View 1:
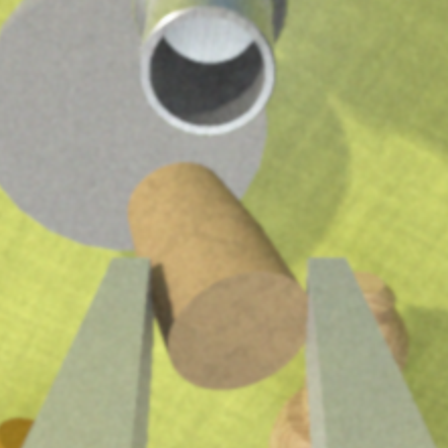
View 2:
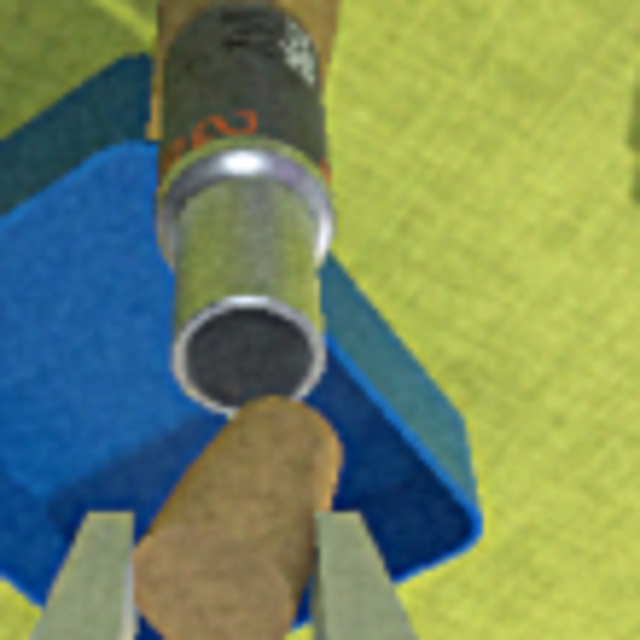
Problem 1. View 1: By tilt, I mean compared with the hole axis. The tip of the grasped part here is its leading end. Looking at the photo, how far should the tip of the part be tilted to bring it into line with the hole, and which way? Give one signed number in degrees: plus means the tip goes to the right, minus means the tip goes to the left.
18°

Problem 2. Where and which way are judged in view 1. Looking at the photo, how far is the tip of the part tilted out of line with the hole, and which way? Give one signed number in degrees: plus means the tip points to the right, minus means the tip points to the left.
-18°

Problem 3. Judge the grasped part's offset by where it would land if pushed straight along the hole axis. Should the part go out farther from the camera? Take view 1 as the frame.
No

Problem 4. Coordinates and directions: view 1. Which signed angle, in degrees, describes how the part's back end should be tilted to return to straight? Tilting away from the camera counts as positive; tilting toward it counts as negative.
-6°

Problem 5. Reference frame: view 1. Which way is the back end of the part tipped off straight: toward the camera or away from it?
The back end is tipped away from the camera.

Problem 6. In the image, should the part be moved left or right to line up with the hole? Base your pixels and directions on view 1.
Right

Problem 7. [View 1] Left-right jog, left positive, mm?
-3 mm
